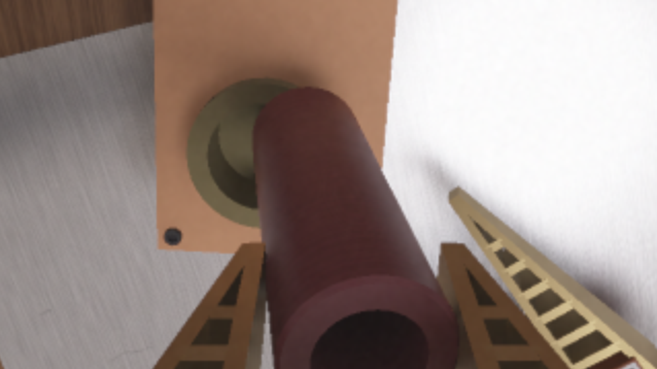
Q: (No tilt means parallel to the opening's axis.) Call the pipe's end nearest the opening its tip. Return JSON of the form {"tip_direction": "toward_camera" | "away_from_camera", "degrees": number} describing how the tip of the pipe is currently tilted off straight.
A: {"tip_direction": "toward_camera", "degrees": 3}
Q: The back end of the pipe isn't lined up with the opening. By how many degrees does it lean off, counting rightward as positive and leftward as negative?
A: +9°
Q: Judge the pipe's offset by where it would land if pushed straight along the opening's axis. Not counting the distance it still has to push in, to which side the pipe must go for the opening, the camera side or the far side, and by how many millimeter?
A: To the far side, 12.7 mm.
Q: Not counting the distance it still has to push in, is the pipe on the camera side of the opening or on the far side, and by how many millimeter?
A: On the camera side, 12.7 mm.
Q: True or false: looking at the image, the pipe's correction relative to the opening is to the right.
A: False
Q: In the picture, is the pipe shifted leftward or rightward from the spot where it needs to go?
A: It's shifted rightward.
